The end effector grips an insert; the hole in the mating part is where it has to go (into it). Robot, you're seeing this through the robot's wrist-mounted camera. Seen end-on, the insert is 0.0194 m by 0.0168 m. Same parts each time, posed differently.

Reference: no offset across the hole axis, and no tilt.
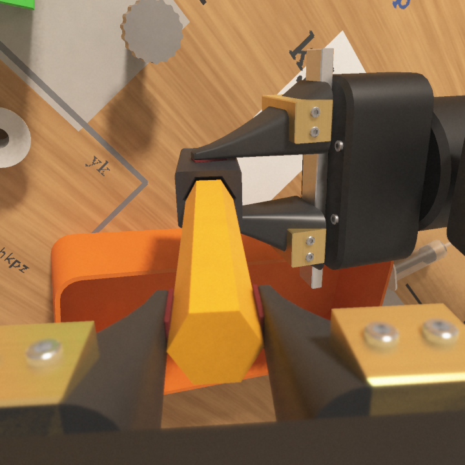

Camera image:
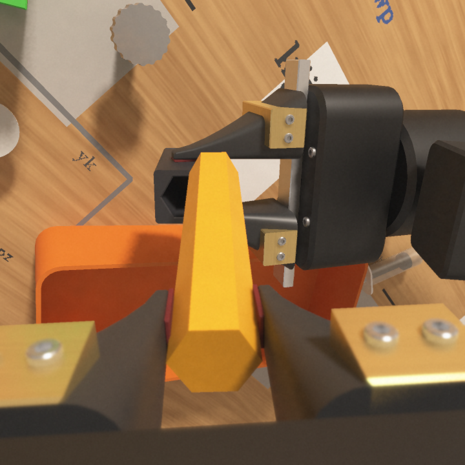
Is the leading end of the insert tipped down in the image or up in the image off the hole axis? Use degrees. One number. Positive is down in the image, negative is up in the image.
-8
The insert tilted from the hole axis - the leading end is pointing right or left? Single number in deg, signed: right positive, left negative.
1
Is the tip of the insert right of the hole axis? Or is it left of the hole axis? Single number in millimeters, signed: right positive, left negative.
12.0
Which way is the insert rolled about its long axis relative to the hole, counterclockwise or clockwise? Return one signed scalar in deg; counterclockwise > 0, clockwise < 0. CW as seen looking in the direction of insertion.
1
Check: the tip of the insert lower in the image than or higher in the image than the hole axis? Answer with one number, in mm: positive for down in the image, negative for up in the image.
-13.9
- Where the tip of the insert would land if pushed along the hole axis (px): (213, 165)
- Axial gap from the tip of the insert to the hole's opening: 13.0 mm

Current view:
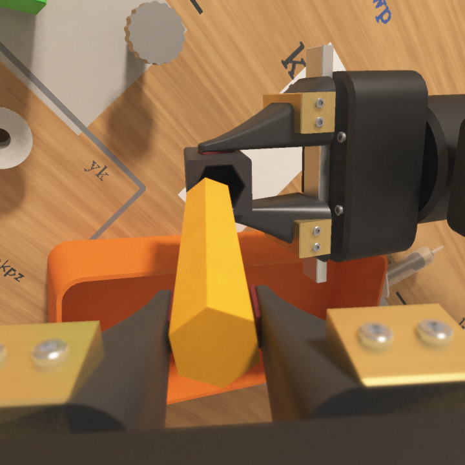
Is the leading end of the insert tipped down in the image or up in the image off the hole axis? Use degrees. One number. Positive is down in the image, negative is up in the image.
-4
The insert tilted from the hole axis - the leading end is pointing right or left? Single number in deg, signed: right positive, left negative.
3
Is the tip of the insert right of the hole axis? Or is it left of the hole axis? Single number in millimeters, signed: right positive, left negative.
-4.8
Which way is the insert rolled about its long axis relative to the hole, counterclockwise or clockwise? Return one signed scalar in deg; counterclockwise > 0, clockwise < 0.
-23
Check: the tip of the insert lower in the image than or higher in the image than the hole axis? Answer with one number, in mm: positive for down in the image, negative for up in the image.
4.2
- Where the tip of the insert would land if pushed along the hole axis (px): (208, 198)
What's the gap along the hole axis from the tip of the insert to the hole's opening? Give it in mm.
Can't tell exactly when looking along the axis: about 0 to 20 mm. A look from the side would help.

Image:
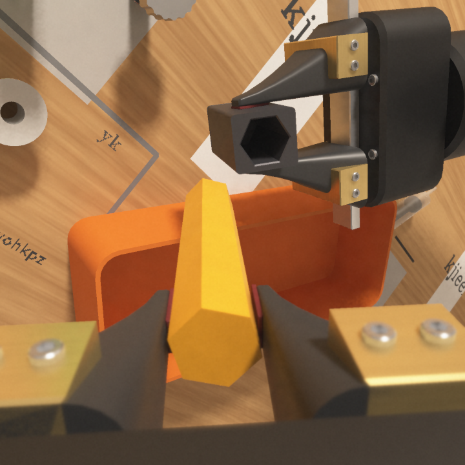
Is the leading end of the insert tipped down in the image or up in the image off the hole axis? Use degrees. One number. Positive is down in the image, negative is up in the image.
-1
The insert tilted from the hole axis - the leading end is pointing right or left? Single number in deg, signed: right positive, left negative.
10
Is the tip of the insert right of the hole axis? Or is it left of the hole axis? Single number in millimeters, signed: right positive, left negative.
-24.1
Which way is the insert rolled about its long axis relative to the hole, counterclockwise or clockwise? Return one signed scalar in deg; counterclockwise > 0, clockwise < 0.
-20
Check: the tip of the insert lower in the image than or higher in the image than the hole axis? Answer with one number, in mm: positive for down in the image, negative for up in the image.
22.9
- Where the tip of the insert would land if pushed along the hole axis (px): (208, 199)
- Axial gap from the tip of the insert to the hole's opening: 2.2 mm

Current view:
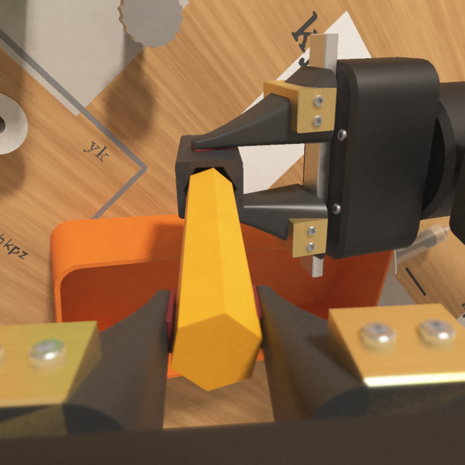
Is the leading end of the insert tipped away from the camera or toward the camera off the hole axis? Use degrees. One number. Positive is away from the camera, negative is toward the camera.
0
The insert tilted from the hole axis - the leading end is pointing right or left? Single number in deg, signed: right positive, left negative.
0
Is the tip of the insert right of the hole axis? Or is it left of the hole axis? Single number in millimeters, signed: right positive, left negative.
-0.5
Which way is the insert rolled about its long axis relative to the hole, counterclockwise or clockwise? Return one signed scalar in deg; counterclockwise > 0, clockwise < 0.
17
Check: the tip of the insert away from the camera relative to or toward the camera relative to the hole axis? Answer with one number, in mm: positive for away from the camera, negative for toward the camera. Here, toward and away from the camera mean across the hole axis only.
0.2
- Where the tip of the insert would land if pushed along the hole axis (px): (209, 190)
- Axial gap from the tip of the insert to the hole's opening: 0.1 mm

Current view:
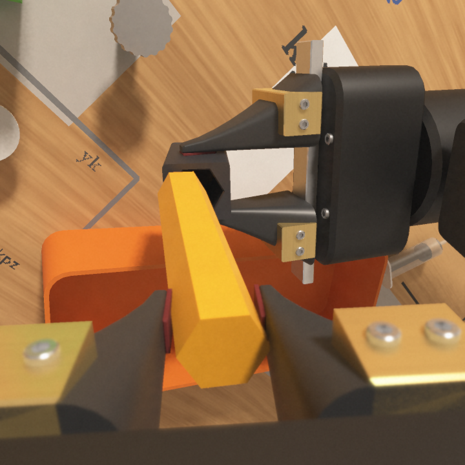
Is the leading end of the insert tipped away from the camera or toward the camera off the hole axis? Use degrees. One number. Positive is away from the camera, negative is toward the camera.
-2
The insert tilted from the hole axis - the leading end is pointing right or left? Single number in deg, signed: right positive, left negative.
-8
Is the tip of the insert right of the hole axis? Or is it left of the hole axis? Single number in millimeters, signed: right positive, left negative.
-6.2
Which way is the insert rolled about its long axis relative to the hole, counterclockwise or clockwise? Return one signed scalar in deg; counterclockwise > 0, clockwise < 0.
-2
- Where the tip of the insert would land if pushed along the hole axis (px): (182, 191)
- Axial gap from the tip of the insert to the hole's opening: 1.4 mm

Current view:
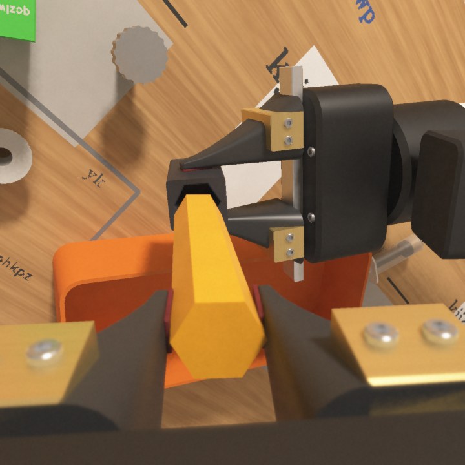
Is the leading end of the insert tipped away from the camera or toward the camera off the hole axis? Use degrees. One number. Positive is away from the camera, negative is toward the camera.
3
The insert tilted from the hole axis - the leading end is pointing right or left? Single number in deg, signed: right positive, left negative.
-1
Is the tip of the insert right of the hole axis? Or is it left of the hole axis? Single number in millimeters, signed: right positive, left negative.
-0.1
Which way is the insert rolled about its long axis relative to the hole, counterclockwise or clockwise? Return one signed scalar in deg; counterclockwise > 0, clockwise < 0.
-5
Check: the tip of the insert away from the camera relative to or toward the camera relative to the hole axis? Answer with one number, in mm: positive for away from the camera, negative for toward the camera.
-2.1
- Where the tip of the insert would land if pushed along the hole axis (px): (197, 199)
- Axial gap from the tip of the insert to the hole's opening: 23.2 mm

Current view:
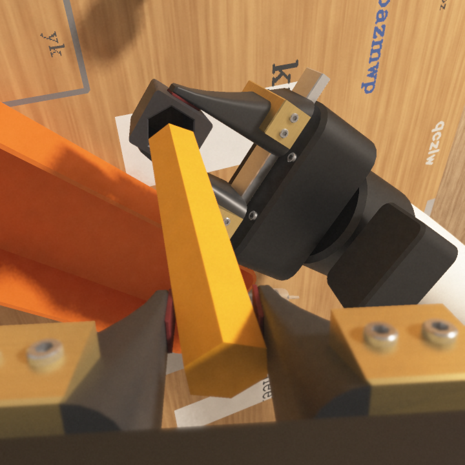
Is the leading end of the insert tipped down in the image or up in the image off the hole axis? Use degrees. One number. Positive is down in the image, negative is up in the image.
-14
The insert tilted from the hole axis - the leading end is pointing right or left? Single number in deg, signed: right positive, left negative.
-2
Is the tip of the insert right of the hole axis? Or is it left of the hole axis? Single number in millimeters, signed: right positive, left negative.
-0.5
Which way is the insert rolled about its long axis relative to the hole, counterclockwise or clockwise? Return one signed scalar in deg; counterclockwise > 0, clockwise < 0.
10
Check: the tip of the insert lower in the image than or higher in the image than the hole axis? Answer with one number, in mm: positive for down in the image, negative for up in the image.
2.3
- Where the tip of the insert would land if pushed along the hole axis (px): (170, 138)
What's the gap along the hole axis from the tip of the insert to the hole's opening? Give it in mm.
Can't tell exactly when looking along the axis: about 12 to 32 mm. A look from the side would help.
